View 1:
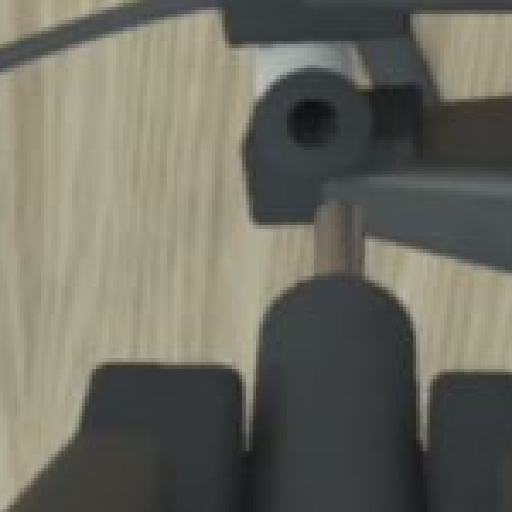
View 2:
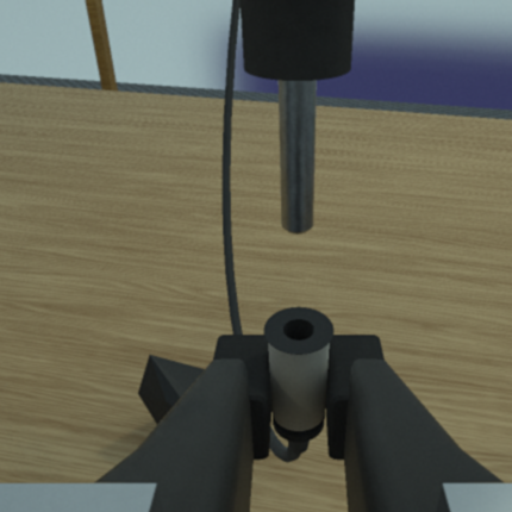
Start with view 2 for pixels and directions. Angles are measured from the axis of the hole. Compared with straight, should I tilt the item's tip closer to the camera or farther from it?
Farther from the camera.

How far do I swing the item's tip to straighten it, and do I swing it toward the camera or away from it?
5°, away from the camera

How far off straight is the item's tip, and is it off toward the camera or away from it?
5°, toward the camera

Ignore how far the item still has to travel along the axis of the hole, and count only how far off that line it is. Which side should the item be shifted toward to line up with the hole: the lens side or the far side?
the far side

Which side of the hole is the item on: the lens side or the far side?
the lens side

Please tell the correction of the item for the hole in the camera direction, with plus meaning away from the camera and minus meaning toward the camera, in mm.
+1 mm
